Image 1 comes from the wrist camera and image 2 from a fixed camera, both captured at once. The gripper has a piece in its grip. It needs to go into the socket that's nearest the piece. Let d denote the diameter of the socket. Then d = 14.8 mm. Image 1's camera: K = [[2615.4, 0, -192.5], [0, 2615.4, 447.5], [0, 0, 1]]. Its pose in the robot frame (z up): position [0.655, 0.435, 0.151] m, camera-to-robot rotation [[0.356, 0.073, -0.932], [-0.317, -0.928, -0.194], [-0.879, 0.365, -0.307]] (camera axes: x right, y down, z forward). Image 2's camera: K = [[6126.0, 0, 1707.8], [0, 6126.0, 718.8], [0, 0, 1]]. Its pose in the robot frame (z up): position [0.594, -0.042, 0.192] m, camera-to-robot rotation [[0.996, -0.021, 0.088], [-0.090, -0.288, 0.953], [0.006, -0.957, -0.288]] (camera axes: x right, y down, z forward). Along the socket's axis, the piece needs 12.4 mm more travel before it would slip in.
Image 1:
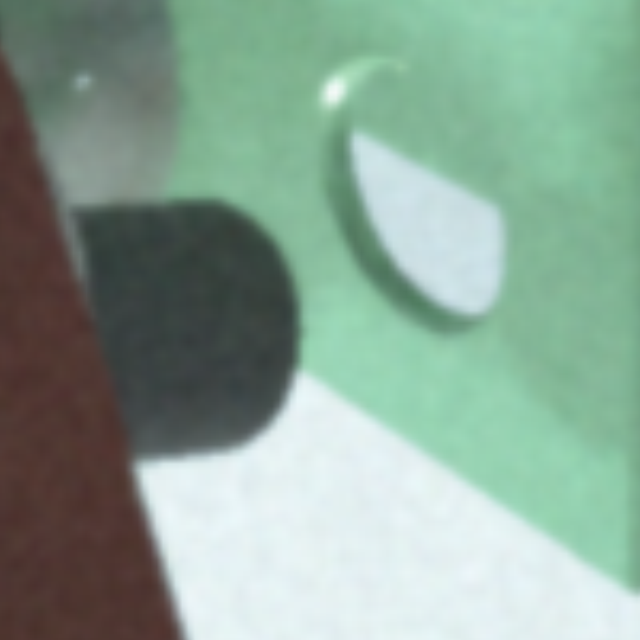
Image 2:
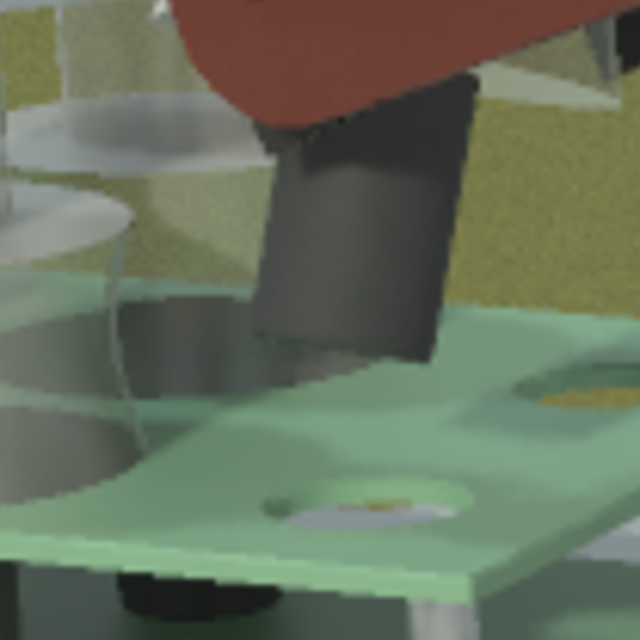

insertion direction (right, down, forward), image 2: [-0.01, 0.96, 0.29]
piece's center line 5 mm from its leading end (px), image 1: (145, 332)

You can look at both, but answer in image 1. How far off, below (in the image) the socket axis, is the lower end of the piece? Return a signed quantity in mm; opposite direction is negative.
+2
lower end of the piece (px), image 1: (219, 325)
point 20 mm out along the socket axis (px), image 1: (93, 327)

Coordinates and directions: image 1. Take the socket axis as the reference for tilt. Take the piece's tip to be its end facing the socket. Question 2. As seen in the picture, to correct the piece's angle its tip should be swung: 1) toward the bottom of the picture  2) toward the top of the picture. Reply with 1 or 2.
2

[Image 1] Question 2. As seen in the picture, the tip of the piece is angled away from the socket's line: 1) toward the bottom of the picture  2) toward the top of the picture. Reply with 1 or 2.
1
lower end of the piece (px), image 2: (339, 349)
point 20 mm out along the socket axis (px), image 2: (353, 241)
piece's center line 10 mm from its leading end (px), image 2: (362, 216)
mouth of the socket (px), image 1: (407, 197)
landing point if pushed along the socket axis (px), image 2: (349, 511)

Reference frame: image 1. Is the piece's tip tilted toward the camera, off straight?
No.

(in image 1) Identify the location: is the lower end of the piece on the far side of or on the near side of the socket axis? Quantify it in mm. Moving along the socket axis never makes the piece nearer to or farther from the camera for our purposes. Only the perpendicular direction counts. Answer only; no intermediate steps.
far side, 2 mm

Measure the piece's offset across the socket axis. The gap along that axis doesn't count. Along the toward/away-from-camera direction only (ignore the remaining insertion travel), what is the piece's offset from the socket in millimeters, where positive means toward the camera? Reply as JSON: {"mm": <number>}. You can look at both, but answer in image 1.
{"mm": -2}
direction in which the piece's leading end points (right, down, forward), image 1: [0.85, -0.09, 0.52]
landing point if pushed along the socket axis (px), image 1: (409, 245)
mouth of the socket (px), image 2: (368, 502)

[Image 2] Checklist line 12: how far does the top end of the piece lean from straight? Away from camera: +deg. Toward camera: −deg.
15°

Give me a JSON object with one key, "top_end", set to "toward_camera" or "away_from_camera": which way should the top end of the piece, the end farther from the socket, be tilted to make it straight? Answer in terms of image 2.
{"top_end": "toward_camera"}
